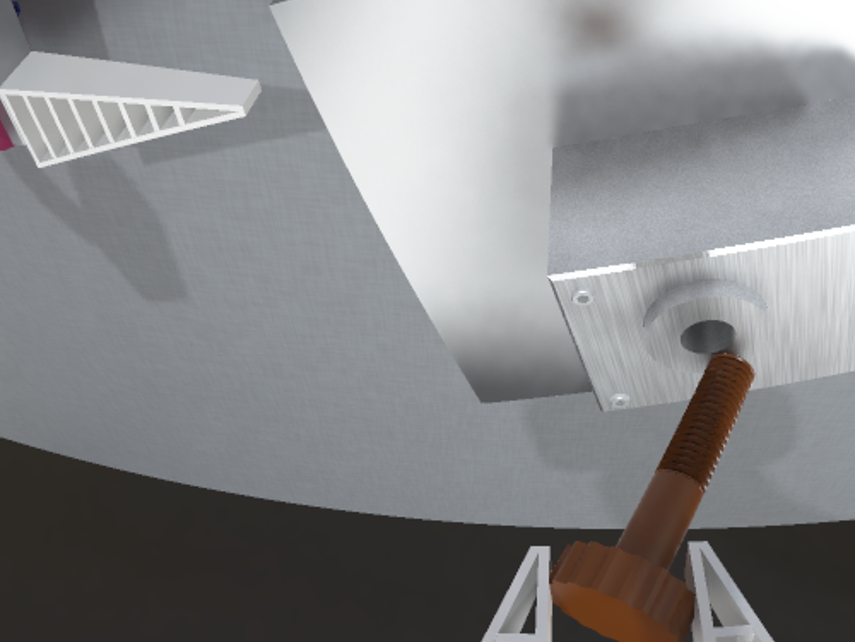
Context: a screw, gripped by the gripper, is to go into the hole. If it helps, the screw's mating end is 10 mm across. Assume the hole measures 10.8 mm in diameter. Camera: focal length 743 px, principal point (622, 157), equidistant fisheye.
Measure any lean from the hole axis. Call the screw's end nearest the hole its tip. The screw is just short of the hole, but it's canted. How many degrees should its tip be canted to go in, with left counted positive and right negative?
+26.2°
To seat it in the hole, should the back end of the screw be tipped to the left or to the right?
right
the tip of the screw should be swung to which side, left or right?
left
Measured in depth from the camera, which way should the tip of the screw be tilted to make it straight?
Toward the camera
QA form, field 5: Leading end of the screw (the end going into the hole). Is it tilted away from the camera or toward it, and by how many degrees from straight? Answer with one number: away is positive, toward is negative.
8.1°
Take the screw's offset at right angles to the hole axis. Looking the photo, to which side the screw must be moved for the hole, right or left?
Left
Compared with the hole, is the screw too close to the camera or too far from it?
Too far
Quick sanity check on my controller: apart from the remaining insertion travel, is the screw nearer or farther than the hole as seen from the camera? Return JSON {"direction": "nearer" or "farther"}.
{"direction": "farther"}
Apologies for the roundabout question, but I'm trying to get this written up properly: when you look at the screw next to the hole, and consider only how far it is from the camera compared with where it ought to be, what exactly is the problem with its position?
It's too far from the camera
